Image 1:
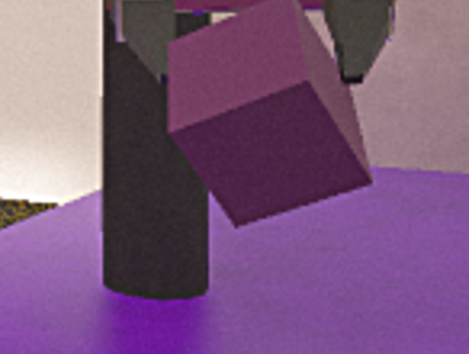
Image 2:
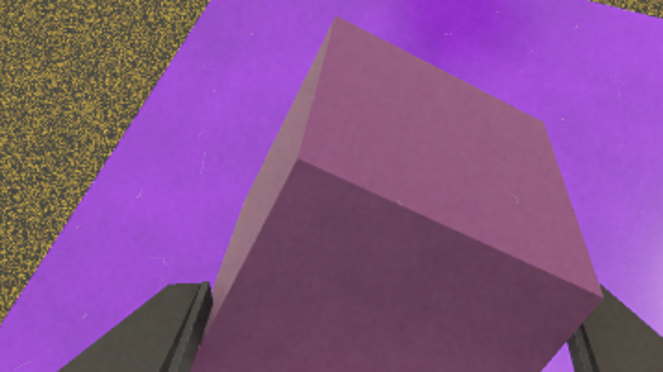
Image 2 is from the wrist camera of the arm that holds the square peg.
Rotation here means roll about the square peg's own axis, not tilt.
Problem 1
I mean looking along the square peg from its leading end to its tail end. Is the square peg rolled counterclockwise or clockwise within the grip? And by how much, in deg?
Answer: Counterclockwise, 28°

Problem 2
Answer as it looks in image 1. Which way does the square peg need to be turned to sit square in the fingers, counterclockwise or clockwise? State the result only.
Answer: Clockwise
